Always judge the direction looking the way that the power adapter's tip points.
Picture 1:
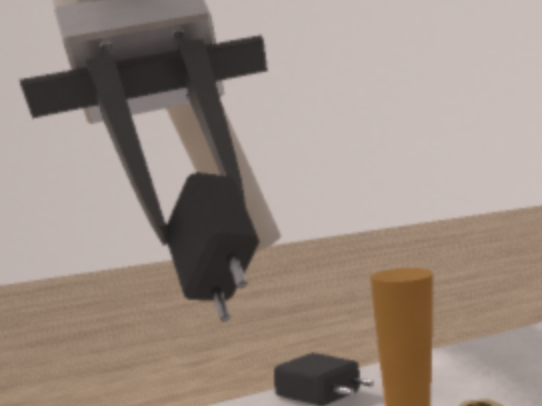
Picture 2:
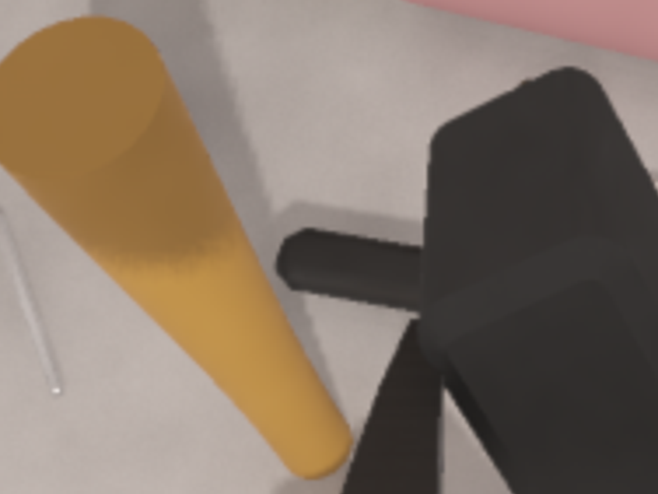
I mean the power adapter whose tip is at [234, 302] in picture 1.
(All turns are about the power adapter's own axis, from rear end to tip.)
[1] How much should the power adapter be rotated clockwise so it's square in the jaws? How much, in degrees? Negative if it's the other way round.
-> 28

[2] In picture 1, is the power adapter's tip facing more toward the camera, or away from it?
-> toward

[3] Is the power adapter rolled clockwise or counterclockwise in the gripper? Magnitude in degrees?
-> 28 degrees counterclockwise
